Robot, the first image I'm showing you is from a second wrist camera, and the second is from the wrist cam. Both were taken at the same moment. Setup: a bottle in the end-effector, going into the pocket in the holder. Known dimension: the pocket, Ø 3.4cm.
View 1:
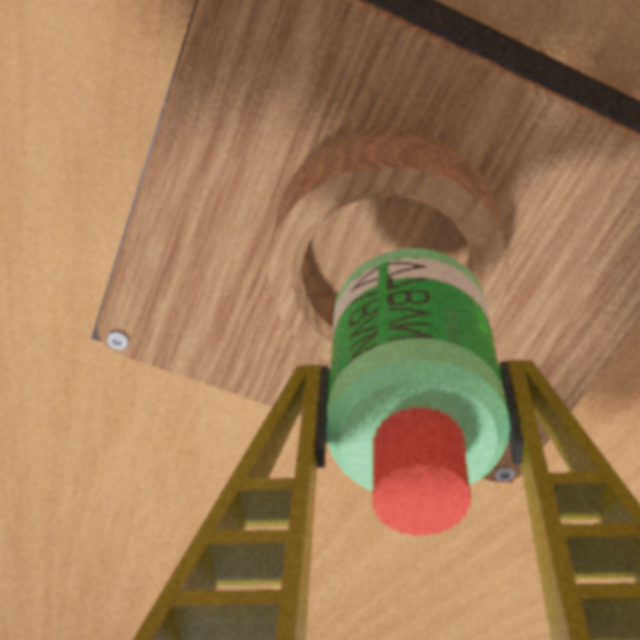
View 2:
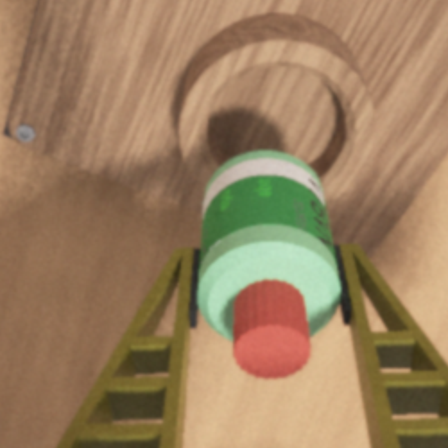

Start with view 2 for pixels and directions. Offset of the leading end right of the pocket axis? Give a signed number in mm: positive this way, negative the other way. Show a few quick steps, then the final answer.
Leading end at (263, 198), pocket at (276, 137)
Gap along the axis ≈ 18.9 mm
Pushed straight in, it lands at (261, 156)
Its miss has a component of 17.2 px left
Scale that way ≈ 4.12 px/mm
Offset = 17.2 / 4.12 = 4.2 mm
=> -4.2
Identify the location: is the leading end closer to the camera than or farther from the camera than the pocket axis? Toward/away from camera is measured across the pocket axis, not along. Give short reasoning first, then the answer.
View 2: leading end at (263, 198), pocket at (276, 137)
View 1: leading end at (410, 310), pocket at (388, 280)
Let g be the gap along the axis, d the offset away from view 2's camera, and s the offset to the right in view 2
s ≈ -4.2 mm
In view 2 it looks 13.0 mm out along the axis: 0.47 g + 0.88 d + 0.02 s = 13.0
In view 1 it looks 5.3 mm out along the axis: 0.51 g - 0.86 d + 0.06 s = 5.3
Solving: g = 18.9 mm, d = 4.8 mm
=> Farther
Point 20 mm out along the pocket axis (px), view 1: (389, 338)
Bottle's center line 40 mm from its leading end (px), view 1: (419, 462)
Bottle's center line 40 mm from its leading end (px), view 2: (270, 321)
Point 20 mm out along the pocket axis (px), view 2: (281, 181)
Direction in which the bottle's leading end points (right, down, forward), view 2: [0.00, -0.63, 0.77]
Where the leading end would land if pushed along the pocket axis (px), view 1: (407, 257)
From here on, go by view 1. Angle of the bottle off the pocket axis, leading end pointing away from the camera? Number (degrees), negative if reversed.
1
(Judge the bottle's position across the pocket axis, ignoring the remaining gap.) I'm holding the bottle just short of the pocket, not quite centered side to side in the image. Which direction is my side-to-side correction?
Leftward.
